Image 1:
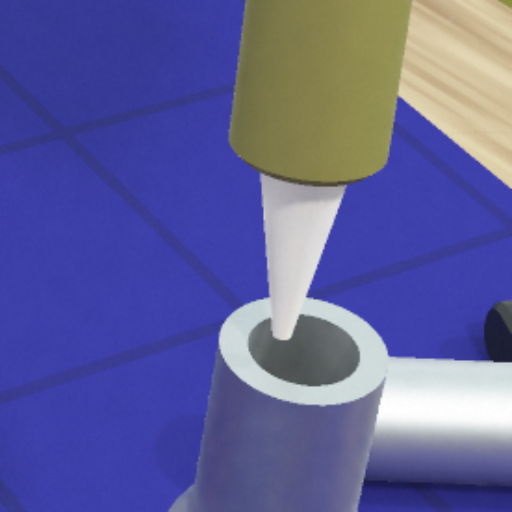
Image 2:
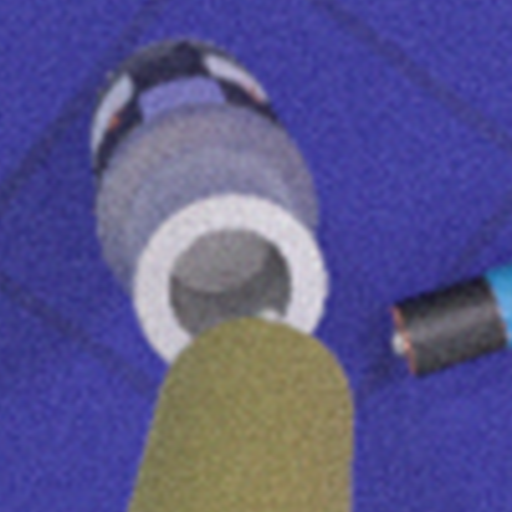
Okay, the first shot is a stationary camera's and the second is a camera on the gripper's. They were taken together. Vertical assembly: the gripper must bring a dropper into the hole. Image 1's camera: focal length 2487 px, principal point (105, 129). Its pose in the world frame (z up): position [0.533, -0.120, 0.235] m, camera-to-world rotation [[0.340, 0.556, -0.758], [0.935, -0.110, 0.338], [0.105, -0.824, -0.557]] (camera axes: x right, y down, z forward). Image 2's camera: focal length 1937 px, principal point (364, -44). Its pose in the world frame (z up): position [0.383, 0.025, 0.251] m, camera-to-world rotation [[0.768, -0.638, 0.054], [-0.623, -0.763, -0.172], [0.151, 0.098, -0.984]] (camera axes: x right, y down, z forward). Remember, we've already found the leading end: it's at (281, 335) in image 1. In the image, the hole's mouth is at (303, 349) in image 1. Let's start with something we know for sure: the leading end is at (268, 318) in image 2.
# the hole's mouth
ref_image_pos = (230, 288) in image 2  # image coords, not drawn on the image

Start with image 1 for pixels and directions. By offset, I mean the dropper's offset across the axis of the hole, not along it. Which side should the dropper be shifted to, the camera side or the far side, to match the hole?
The far side, 2.7 mm.
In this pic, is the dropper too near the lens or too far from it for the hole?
Too near
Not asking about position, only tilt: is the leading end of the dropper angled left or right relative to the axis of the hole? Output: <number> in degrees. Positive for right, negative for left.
2
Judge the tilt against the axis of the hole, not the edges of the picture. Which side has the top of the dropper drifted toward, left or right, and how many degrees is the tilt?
Left, 2°
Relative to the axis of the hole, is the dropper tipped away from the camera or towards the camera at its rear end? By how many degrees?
away, 9 degrees
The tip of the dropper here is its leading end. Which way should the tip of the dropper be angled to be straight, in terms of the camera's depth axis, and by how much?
Away from the camera, 9°
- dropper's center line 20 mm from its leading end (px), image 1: (307, 153)
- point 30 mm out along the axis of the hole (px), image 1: (351, 101)
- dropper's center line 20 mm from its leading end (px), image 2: (255, 407)
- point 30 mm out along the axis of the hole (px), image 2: (263, 395)
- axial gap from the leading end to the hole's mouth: 3.3 mm
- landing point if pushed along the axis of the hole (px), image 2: (264, 308)
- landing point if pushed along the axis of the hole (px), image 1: (276, 361)
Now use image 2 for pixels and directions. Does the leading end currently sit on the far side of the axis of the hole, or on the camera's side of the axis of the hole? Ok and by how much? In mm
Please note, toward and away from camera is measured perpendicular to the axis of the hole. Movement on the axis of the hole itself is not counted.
far side, 2.8 mm
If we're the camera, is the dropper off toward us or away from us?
away from us
